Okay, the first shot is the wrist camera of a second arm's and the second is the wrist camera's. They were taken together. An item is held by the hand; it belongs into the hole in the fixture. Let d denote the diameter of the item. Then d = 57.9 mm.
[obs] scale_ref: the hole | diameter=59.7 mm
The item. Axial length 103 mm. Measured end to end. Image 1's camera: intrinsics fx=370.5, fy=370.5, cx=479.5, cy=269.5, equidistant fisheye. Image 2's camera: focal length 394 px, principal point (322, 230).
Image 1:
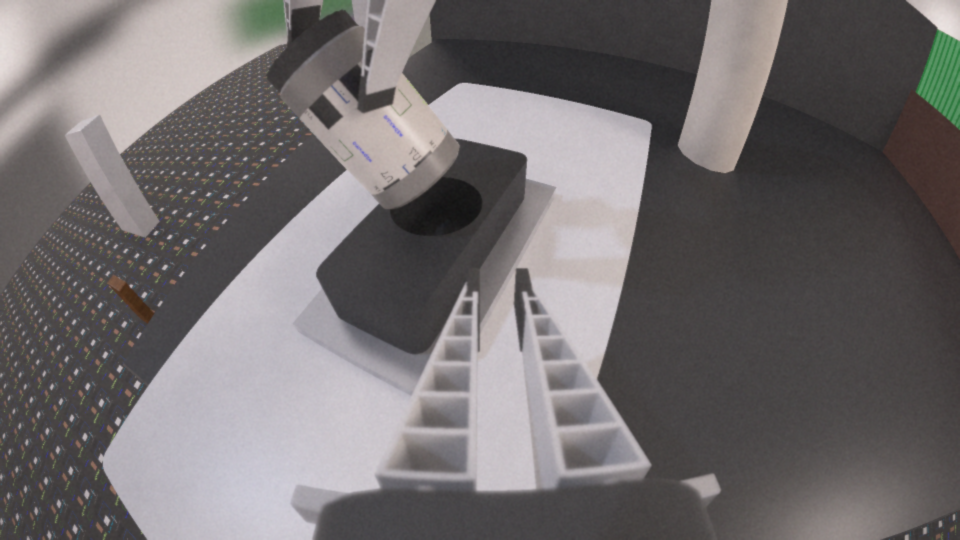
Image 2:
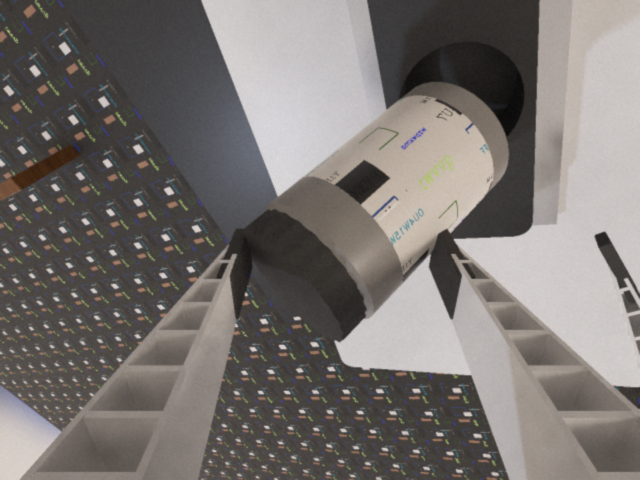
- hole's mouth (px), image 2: (458, 105)
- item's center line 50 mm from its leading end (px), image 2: (381, 202)
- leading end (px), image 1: (421, 176)
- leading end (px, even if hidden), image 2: (450, 138)
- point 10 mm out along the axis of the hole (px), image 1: (434, 191)
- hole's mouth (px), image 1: (435, 203)
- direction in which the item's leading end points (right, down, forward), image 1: [0.56, 0.63, 0.54]
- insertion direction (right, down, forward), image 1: [0.02, 0.65, 0.76]
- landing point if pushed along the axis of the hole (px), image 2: (452, 119)
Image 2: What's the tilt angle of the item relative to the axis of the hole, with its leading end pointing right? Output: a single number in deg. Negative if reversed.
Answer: 31.6
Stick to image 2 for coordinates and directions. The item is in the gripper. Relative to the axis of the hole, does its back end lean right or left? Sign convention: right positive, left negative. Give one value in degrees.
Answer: -31.6
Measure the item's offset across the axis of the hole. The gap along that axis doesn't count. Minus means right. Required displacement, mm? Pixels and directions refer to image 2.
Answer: -2.6 mm
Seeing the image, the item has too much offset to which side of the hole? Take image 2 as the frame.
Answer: The left
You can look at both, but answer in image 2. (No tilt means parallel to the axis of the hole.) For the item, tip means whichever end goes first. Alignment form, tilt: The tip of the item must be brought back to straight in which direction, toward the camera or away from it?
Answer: The tip must be brought back 13.3° away from the camera.
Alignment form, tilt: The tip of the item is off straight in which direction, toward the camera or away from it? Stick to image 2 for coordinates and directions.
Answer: The tip is off straight by 13.3° toward the camera.
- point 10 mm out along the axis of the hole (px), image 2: (457, 113)
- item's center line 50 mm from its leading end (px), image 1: (366, 112)
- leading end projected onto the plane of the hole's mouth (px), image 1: (426, 208)
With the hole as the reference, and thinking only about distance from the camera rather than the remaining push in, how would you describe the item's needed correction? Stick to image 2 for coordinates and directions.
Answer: Closer to the camera
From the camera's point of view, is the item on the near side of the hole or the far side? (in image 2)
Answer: The far side.
